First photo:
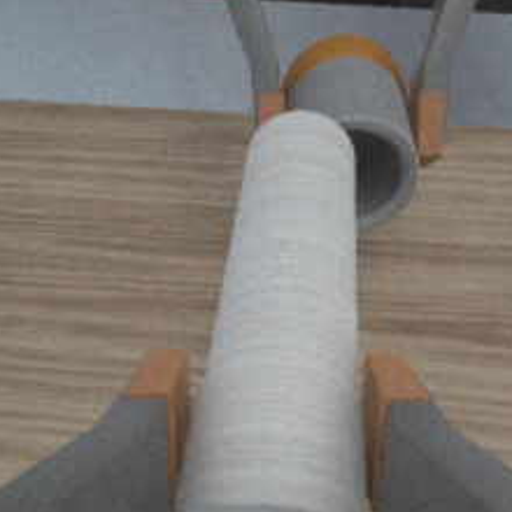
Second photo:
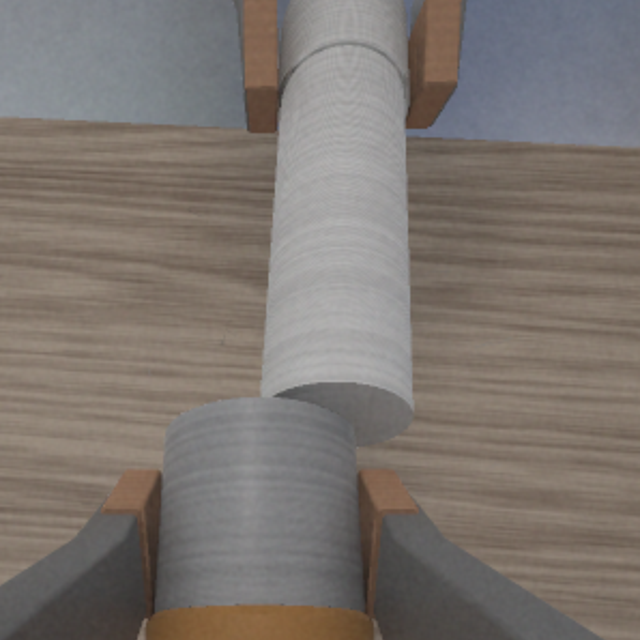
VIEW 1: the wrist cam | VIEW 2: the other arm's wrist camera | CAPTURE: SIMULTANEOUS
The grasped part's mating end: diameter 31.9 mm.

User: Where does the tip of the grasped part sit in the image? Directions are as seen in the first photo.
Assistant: [300, 161]

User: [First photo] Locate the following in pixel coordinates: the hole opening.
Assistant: [351, 181]

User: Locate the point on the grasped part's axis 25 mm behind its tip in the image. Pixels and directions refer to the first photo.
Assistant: [296, 213]

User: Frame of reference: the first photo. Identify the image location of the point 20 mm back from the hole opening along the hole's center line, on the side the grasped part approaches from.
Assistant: [355, 222]

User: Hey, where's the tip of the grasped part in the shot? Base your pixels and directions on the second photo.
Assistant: [334, 419]

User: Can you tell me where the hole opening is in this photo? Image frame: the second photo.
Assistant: [259, 439]

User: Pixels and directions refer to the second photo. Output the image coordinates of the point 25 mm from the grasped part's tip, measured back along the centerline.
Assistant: [336, 318]

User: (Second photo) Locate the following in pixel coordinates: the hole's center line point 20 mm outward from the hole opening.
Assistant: [259, 361]

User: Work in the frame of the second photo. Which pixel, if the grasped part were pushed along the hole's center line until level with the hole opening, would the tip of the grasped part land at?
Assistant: [334, 424]

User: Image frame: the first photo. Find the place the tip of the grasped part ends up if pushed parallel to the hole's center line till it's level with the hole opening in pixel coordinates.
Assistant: [300, 158]

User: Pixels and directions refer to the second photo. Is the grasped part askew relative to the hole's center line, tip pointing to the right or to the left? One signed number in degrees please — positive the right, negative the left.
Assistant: -4

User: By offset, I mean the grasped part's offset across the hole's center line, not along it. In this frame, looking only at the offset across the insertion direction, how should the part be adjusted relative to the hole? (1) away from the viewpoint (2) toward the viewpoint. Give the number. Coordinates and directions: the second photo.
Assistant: 1
